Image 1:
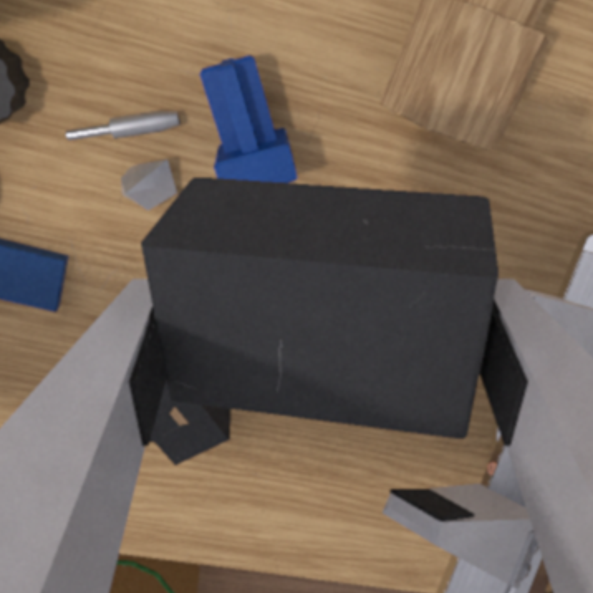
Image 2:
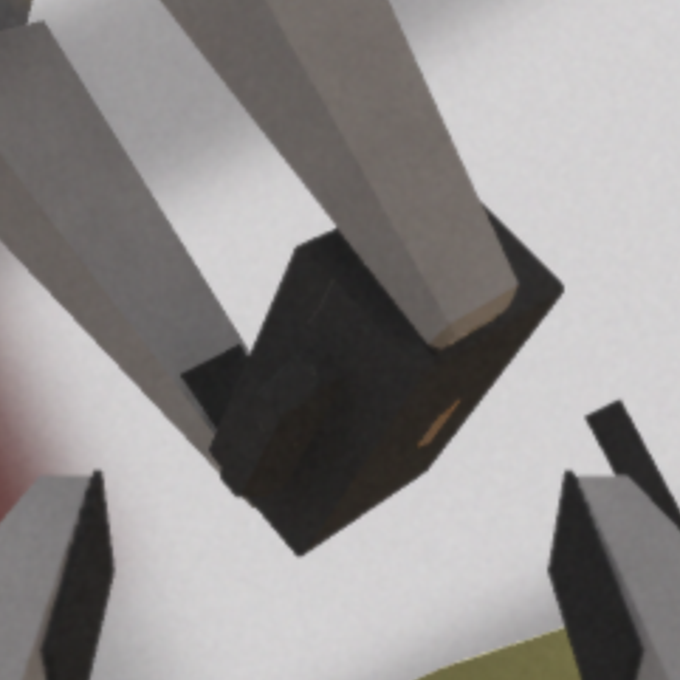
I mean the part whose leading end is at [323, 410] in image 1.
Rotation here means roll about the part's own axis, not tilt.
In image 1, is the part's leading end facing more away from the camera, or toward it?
Away
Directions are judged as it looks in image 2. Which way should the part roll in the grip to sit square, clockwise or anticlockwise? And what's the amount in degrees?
Clockwise, 11 degrees
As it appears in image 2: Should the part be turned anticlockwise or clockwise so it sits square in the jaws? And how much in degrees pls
Clockwise, 11 degrees
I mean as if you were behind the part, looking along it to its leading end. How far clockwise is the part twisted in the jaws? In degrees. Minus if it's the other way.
11
